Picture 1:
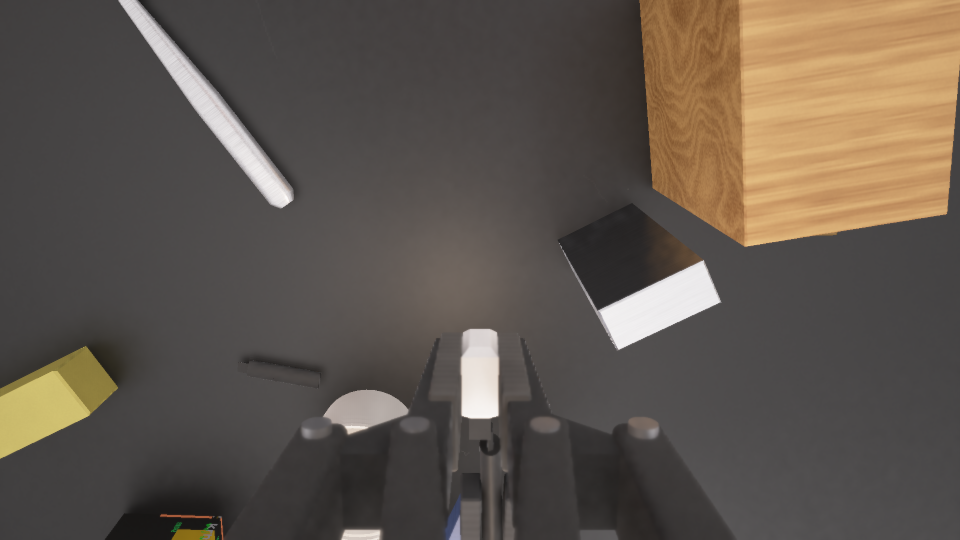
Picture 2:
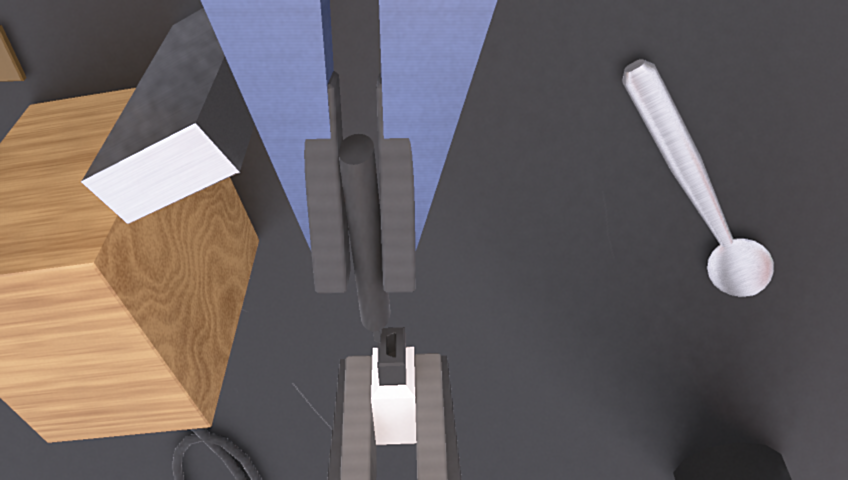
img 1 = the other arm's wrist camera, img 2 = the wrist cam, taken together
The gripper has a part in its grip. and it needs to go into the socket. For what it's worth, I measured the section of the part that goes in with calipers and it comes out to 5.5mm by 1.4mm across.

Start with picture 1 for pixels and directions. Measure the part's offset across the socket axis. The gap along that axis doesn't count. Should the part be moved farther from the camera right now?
No
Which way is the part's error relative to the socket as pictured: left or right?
Right
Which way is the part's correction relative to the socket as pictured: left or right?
Left
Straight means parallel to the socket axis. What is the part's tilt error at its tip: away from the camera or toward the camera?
The tip is off by 2° toward the camera.
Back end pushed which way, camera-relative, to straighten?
Toward the camera.
